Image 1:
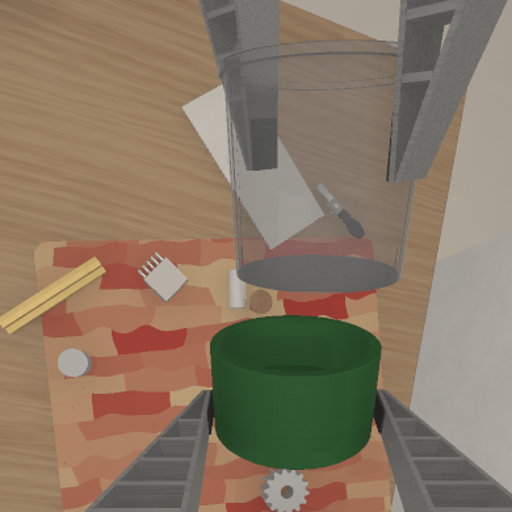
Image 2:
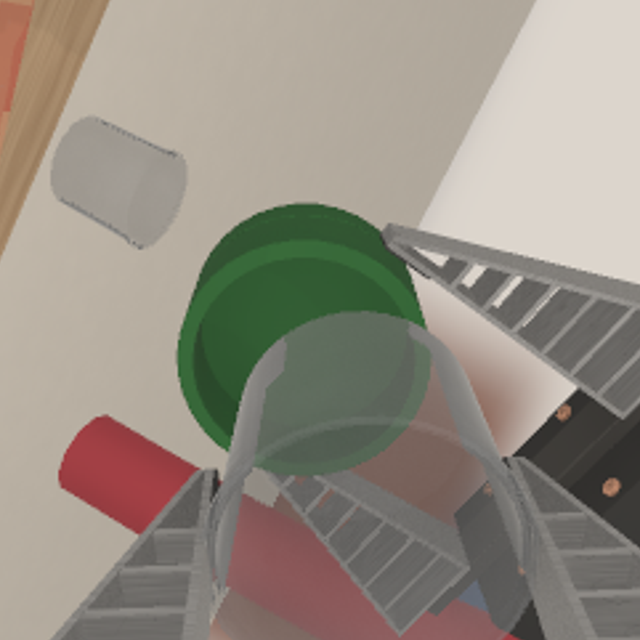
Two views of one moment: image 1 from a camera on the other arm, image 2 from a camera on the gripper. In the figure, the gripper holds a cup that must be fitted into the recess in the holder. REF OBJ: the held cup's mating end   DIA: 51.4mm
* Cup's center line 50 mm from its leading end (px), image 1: (325, 82)
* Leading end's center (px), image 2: (356, 423)
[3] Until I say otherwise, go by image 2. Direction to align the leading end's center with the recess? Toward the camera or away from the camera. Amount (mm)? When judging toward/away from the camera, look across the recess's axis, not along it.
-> Toward, 2 mm
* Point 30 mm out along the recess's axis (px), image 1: (297, 256)
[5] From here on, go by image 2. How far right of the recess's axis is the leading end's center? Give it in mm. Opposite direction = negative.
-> 12
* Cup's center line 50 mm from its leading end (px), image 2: (367, 555)
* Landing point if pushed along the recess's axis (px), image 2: (351, 373)
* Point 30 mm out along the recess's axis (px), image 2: (302, 422)
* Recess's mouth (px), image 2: (303, 367)
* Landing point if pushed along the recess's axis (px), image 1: (313, 351)
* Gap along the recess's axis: 27 mm
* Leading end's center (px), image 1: (317, 272)
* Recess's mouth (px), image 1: (294, 340)
